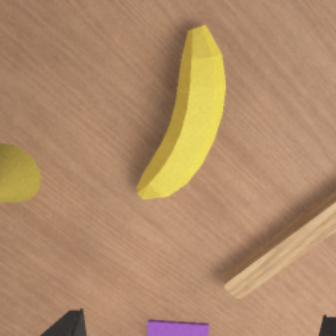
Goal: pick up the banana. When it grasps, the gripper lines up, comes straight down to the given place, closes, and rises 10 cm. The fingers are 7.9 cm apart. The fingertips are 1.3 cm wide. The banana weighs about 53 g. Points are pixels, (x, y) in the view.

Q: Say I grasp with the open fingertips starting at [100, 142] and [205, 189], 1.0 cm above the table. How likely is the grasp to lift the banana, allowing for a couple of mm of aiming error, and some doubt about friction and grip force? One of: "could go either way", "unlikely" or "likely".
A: could go either way
